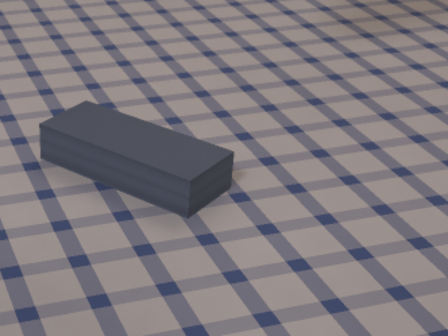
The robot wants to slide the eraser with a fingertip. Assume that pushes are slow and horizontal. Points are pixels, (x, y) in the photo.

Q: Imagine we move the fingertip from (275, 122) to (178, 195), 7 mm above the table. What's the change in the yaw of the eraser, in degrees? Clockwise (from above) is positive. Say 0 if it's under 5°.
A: 50
